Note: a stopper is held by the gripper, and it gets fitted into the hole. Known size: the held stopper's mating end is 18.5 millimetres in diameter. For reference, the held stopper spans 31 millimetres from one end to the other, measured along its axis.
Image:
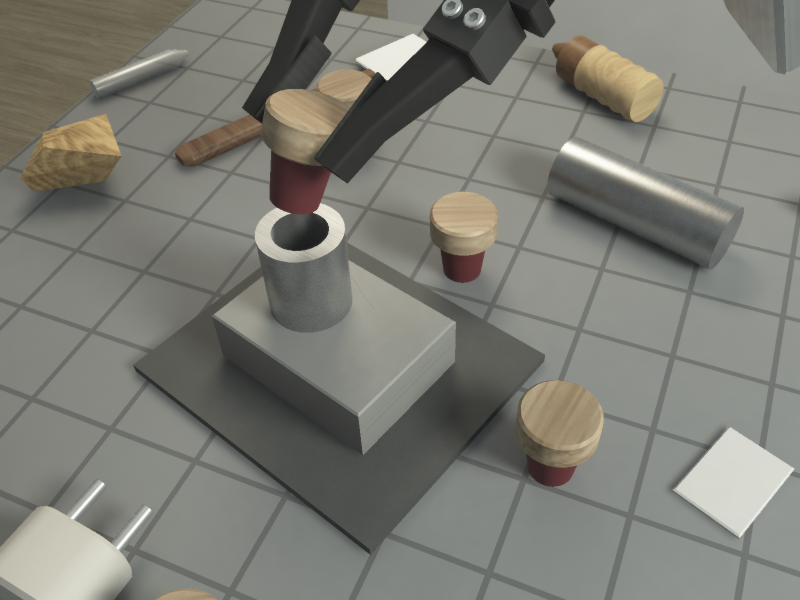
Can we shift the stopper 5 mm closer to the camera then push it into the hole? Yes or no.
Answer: No. That move goes the wrong way. Swing the stopper's rear end 17 deg left and 7 deg closer to the camera, pivoting on its leading end. Shift the stopper 5 mm farther from the camera. Then guide it straight in.
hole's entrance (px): (299, 230)
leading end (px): (294, 200)
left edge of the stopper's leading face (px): (269, 197)
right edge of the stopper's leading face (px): (319, 203)
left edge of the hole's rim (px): (270, 235)
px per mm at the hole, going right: 3.1
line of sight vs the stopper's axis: 59 deg
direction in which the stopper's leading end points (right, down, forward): [-0.24, 0.77, 0.59]
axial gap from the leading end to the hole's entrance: 17 mm
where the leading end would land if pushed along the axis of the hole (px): (300, 240)
